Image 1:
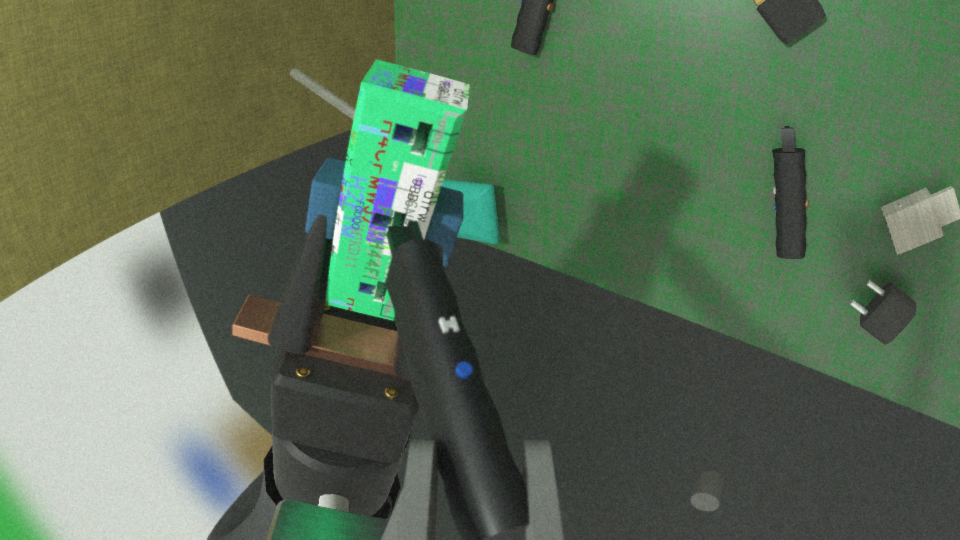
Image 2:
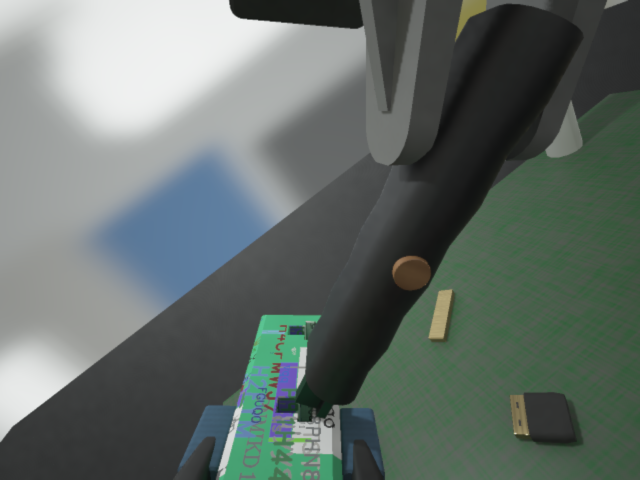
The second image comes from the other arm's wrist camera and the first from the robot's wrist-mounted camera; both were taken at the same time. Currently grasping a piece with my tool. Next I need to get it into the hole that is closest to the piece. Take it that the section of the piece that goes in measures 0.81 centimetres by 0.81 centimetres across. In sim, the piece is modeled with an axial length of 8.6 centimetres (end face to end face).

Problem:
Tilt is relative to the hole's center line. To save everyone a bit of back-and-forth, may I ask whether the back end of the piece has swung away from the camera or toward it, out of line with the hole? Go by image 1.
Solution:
Away
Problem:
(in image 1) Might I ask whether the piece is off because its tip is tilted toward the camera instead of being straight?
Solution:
Yes
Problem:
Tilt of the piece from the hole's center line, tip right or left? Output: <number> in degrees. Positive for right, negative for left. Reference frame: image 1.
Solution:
-21
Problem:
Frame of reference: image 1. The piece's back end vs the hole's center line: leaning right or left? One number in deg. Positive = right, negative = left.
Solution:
21
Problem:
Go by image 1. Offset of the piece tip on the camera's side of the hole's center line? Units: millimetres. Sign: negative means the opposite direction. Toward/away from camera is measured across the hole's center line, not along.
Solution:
-0.2
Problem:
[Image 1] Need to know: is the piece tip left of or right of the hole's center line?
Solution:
right
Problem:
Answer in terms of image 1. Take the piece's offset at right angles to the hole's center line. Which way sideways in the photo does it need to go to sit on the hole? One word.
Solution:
left
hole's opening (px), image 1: [388, 222]
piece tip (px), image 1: [400, 230]
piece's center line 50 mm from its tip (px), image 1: [447, 384]
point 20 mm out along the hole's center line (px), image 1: [376, 269]
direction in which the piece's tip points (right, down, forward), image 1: [-0.31, -0.75, 0.59]
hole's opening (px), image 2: [295, 404]
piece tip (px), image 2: [310, 401]
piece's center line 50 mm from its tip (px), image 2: [400, 239]
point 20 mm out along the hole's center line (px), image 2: [293, 344]
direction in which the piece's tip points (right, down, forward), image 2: [-0.36, 0.83, 0.42]
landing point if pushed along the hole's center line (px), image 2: [310, 405]
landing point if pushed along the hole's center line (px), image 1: [401, 226]
